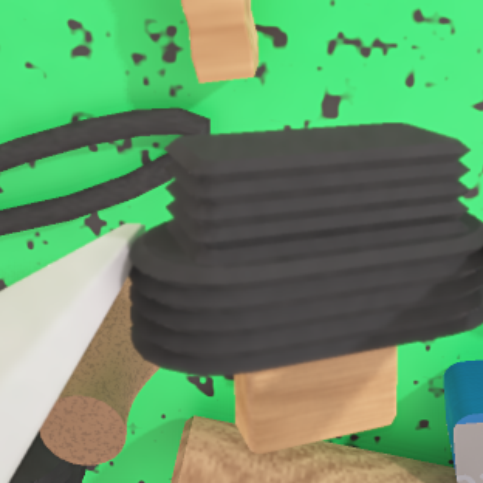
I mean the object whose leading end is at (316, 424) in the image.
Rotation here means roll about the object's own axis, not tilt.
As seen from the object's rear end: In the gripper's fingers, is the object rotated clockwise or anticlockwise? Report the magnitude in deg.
22° anticlockwise
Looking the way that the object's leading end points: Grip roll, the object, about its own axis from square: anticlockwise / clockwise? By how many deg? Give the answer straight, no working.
22° anticlockwise
